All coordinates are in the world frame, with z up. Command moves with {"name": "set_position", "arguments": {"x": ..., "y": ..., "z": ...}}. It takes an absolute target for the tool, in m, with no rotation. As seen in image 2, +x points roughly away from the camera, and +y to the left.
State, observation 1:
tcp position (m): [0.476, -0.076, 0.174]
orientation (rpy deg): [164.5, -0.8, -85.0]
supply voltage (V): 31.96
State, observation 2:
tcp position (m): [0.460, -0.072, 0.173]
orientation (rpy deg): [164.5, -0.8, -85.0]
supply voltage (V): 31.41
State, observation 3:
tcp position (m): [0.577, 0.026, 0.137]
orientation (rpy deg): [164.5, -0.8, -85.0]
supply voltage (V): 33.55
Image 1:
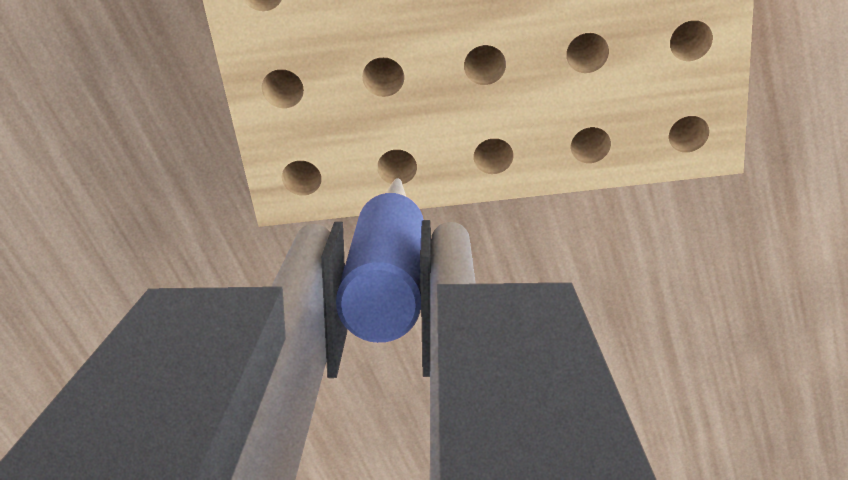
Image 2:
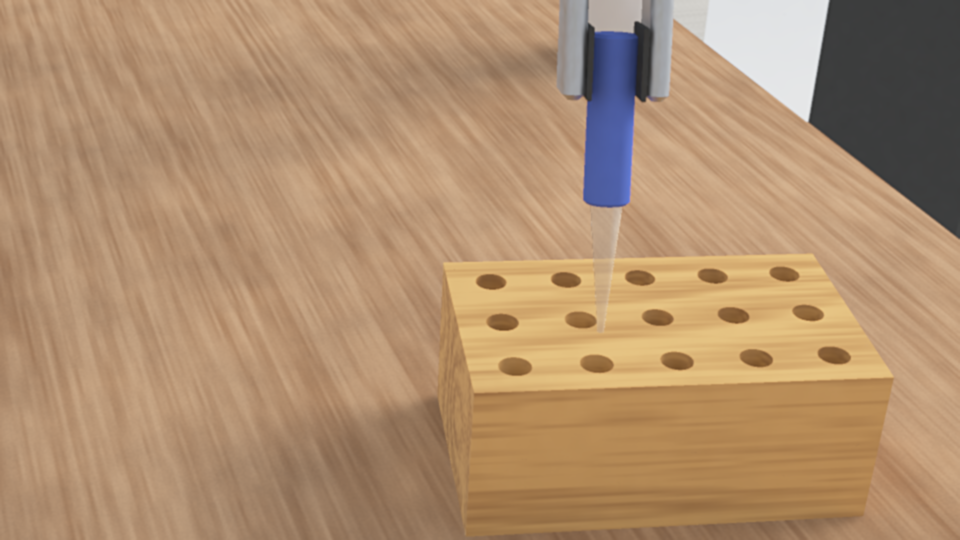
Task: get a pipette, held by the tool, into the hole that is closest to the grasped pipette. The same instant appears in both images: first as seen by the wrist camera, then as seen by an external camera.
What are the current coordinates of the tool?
[0.577, 0.026, 0.137]

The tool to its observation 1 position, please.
{"name": "set_position", "arguments": {"x": 0.476, "y": -0.076, "z": 0.174}}

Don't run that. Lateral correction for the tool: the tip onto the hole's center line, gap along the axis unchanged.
{"name": "set_position", "arguments": {"x": 0.576, "y": 0.026, "z": 0.137}}
